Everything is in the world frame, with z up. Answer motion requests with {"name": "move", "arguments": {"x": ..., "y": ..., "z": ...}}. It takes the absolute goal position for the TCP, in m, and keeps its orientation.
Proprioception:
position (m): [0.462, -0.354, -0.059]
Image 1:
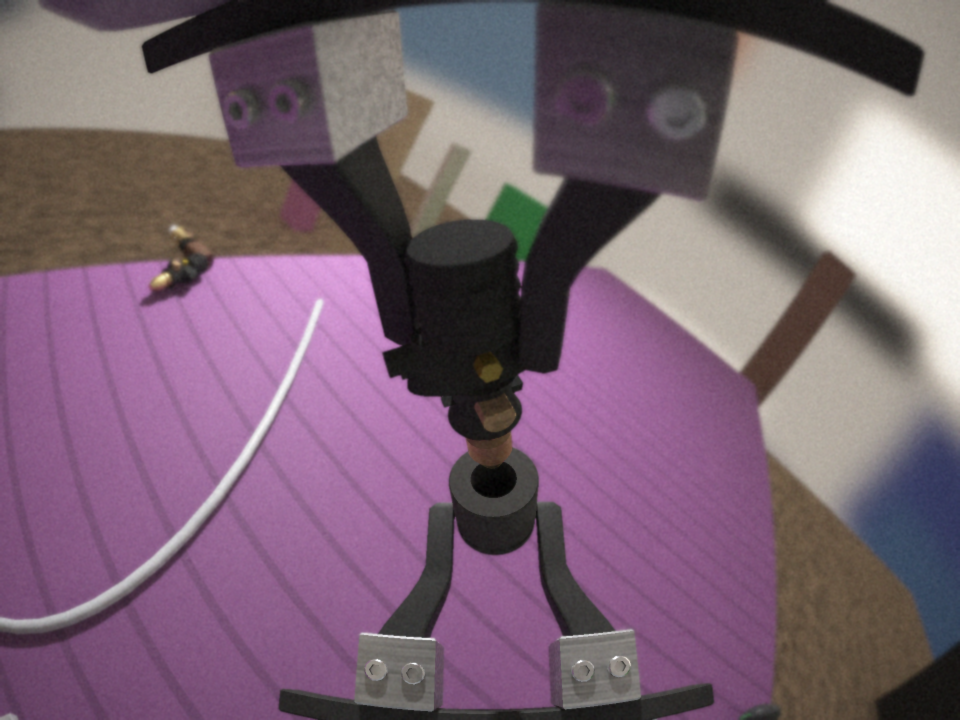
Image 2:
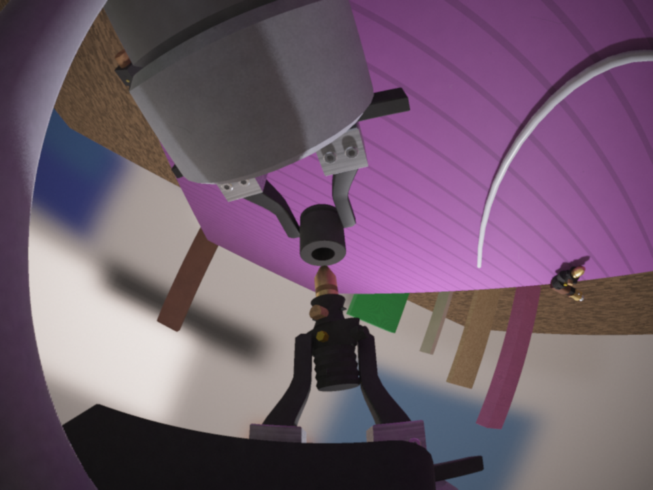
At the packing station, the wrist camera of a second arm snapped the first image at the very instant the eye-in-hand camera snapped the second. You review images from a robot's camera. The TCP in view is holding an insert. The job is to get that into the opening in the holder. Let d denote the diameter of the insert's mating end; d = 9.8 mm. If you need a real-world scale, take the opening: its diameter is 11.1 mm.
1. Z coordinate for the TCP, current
-0.059
